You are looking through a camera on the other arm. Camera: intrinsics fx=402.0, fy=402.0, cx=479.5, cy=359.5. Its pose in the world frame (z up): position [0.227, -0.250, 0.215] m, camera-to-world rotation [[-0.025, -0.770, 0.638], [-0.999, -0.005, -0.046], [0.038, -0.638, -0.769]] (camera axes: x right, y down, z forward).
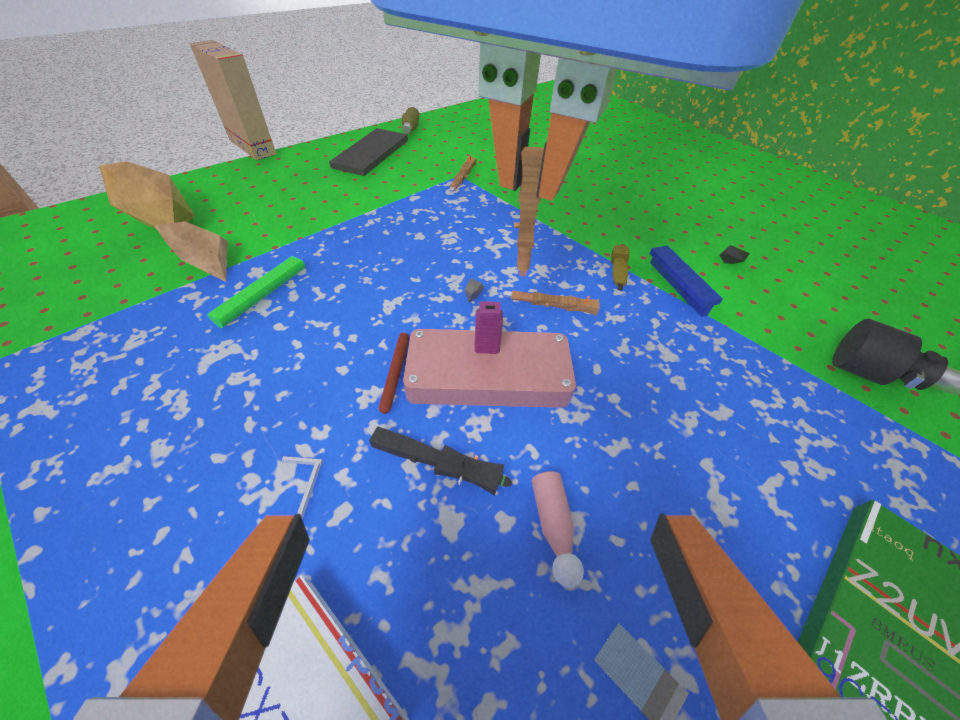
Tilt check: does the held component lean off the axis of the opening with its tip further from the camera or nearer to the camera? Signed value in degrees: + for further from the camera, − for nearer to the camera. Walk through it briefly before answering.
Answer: If it were straight, the held component would be seen about 52° from end-on
It's seen about 47° from end-on
Its top leans 52 - 47 = 5° nearer to the camera, so its tip points further from the camera
Answer: 5

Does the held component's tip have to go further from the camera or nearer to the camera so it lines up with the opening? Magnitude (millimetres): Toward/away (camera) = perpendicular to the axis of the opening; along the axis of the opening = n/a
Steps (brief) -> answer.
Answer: Tip at [522, 275], opening at [490, 307]
Gap along the axis ≈ 10.3 mm
Pushed straight in, it lands at [520, 290]
Its miss has a component of 20.3 px further from the camera
Scale that way ≈ 1.22 px/mm
Offset = 20.3 / 1.22 = 16.6 mm
Answer: 16.6 mm nearer

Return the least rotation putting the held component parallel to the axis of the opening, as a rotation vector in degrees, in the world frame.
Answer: [3, 5, 0]

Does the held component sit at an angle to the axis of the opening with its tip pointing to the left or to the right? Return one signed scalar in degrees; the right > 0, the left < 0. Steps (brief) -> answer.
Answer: Tip at [522, 275]
50 mm back along its center line: [530, 190]
If it were straight, that would be at [535, 185]
The difference has a component of 5.4 px to the left
At about 2.27 px/mm, that's 5.4 / 2.27 = 2.4 mm
Its top leans asin(2.4 / 50) = 3° that way, so its tip points to the right
Answer: 3

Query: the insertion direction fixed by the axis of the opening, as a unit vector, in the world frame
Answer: [0.00, 0.00, -1.00]

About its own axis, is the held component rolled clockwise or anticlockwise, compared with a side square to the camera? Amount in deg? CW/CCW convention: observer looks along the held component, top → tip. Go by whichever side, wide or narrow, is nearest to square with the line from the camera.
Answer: Can't tell exactly from this view: probably between 7 deg clockwise and 37 deg anticlockwise. I'd look again from closer, or from another side.

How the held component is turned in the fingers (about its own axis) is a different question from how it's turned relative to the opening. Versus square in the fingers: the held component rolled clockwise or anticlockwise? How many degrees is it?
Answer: Unclear from this view: somewhere between 6 deg clockwise and 38 deg anticlockwise. A closer look or another angle would help.

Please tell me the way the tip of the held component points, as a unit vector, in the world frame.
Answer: [0.08, -0.06, -0.99]
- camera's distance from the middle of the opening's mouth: 21.7 cm
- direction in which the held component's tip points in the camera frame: [0.02, 0.57, 0.82]
